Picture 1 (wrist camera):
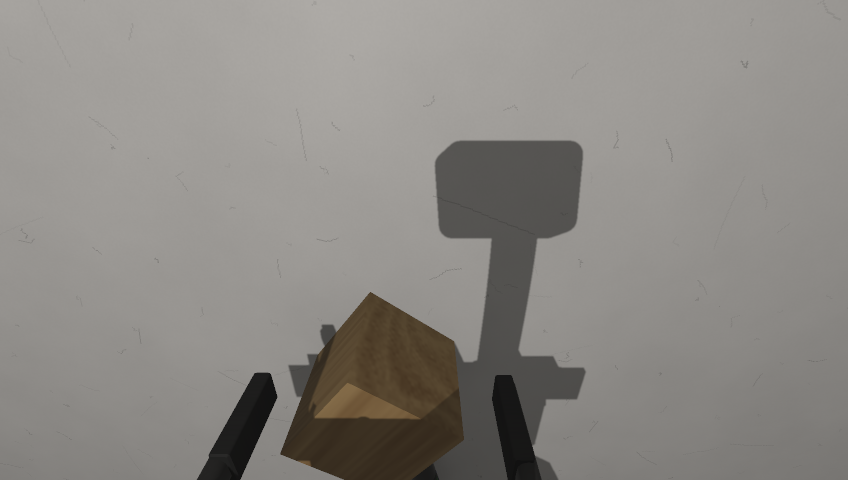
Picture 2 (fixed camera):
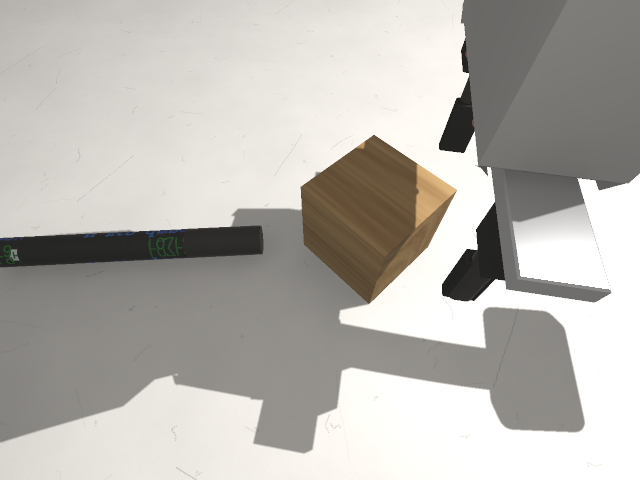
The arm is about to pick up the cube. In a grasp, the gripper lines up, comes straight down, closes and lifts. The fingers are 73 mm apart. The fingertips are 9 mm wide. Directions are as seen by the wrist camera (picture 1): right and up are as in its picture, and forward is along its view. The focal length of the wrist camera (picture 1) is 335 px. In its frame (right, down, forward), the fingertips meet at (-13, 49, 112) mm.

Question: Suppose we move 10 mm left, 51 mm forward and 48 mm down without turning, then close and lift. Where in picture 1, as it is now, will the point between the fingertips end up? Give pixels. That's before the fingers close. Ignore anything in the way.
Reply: (375, 438)

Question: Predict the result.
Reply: It slips out as the fingers close.
